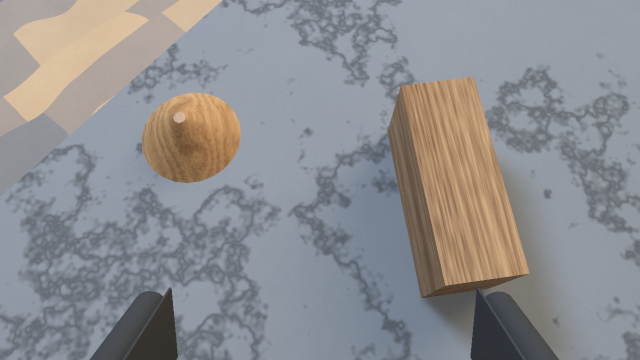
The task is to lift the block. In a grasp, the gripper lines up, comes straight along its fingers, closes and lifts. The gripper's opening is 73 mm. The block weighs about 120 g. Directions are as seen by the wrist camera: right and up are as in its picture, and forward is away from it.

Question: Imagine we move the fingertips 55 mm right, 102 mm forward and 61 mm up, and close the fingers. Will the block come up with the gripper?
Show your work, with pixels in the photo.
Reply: Open fingertips: (362, 124) and (521, 124)
Their height above the table: 62 mm
Way in: clear.
Between the pads: nothing. They close 3 mm short of it.
Answer: No.
